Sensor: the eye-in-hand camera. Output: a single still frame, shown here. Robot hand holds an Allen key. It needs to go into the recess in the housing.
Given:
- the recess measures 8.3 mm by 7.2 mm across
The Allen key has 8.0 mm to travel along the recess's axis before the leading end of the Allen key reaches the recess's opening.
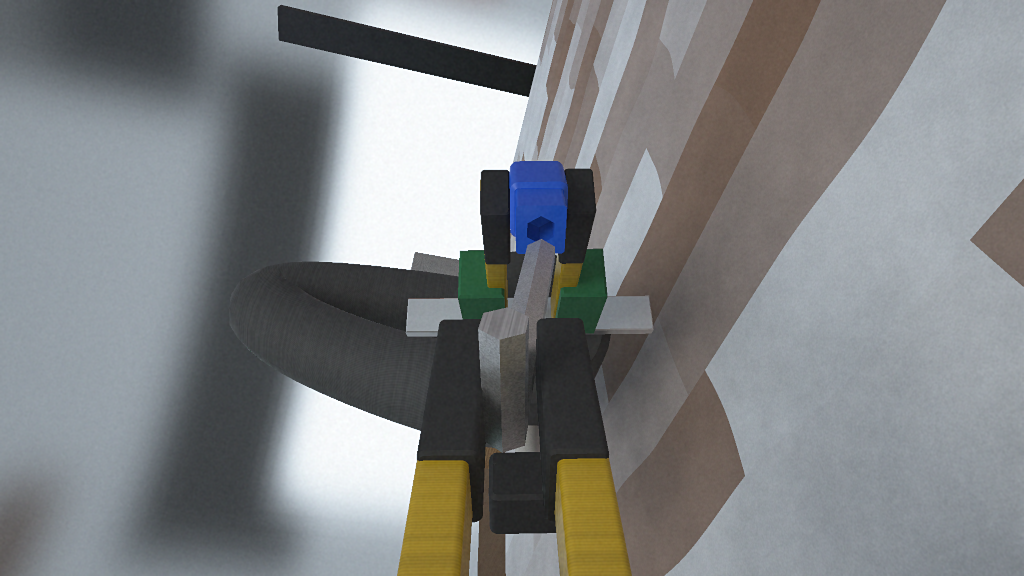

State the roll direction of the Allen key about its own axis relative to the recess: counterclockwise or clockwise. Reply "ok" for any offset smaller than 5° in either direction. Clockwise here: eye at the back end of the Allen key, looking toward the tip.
ok
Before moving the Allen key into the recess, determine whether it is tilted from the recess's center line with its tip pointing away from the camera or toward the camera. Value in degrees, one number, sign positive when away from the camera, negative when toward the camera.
2
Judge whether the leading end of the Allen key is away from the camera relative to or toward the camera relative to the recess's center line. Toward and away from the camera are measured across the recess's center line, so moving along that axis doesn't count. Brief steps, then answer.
Tip at (541, 252), recess at (540, 230)
Gap along the axis ≈ 8.0 mm
Pushed straight in, it lands at (539, 236)
Its miss has a component of 6.5 px away from the camera
Scale that way ≈ 3.32 px/mm
Offset = 6.5 / 3.32 = 2.0 mm
Answer: away
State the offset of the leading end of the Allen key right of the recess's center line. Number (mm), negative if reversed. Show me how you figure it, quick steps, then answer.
Tip at (541, 252), recess at (540, 230)
Gap along the axis ≈ 8.0 mm
Pushed straight in, it lands at (539, 236)
Its miss has a component of 1.8 px left
Scale that way ≈ 3.76 px/mm
Offset = 1.8 / 3.76 = 0.5 mm
Answer: -0.5
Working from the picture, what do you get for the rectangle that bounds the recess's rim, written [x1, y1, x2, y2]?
[527, 216, 554, 243]
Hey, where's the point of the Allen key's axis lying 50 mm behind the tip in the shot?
(512, 388)
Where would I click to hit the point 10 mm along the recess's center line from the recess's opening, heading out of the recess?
(542, 248)
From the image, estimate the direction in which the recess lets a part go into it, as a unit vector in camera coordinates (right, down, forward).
[-0.01, -0.56, 0.83]
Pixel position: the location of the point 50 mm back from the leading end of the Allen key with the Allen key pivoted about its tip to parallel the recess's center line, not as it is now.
(556, 392)
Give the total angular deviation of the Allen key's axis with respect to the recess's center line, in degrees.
9°
